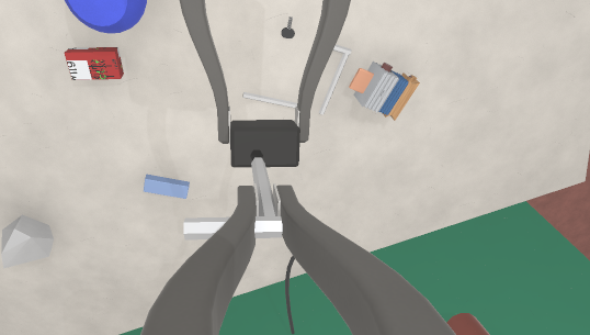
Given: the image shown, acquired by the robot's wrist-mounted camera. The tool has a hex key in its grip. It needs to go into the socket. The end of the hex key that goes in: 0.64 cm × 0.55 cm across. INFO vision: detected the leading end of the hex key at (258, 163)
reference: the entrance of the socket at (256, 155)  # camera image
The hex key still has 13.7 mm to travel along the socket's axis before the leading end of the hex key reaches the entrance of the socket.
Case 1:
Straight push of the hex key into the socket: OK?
Yes. It's lined up and straight, so guide it straight in.
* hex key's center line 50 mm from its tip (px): (265, 201)
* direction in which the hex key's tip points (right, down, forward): [-0.06, -0.33, 0.94]
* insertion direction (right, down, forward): [-0.06, -0.33, 0.94]
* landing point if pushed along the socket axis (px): (256, 155)
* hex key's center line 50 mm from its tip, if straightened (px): (265, 201)
